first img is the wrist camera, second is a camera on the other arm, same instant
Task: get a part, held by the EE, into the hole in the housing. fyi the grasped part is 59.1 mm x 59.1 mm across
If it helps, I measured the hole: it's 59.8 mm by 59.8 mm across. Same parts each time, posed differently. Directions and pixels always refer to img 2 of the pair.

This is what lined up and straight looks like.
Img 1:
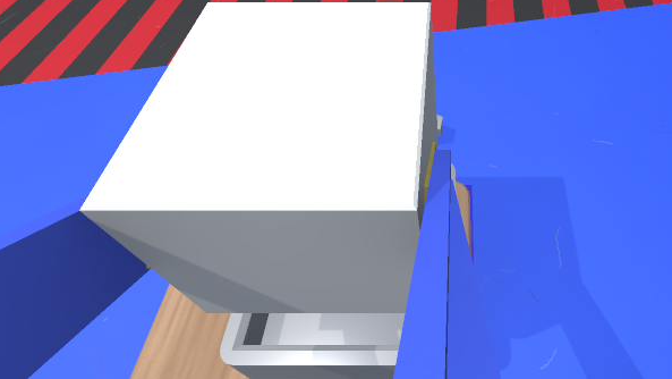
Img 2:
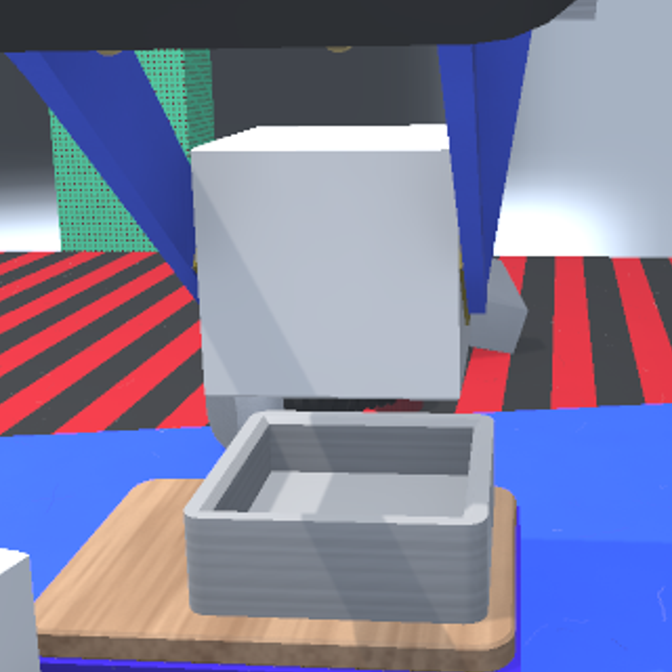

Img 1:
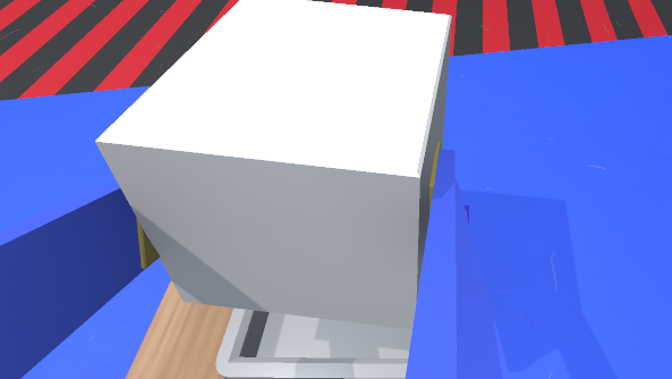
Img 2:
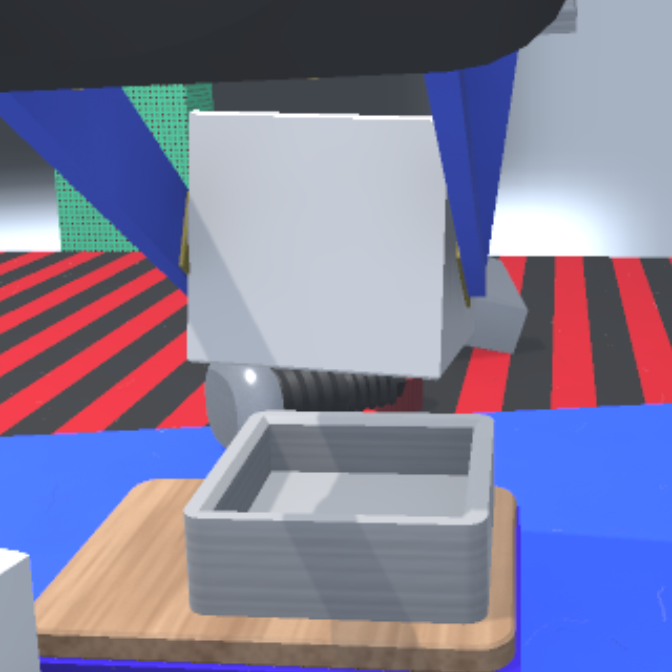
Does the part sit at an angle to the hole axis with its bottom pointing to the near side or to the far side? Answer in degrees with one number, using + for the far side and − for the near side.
-5.1

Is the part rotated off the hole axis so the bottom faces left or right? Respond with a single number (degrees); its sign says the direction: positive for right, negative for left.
-3.1

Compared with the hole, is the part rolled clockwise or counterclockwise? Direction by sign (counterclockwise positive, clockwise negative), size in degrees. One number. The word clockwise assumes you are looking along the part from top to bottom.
-5.1
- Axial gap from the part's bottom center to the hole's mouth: 31 mm

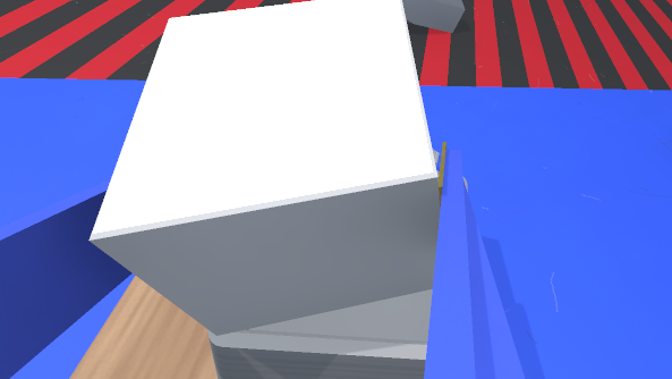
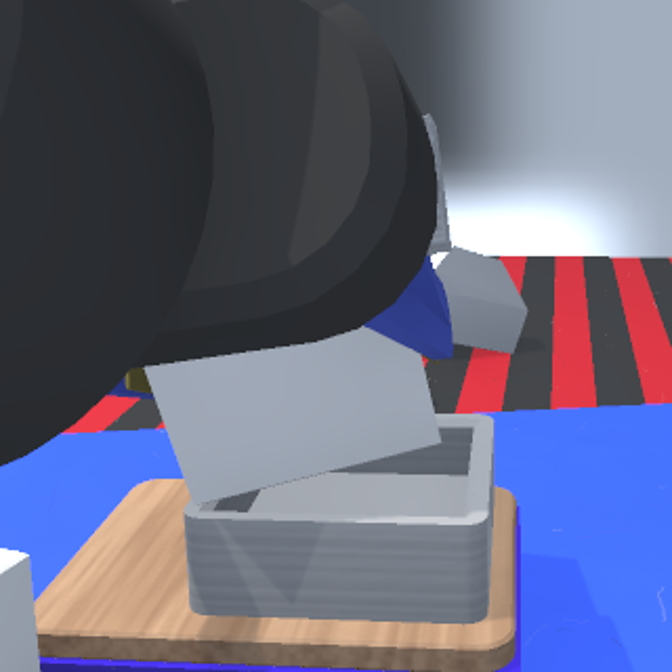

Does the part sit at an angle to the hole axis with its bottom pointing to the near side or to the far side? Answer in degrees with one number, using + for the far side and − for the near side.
12.5

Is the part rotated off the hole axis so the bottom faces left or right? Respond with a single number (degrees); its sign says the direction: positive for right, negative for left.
11.7

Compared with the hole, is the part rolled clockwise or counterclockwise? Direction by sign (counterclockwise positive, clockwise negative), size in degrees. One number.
11.8
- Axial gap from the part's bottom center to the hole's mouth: 14 mm
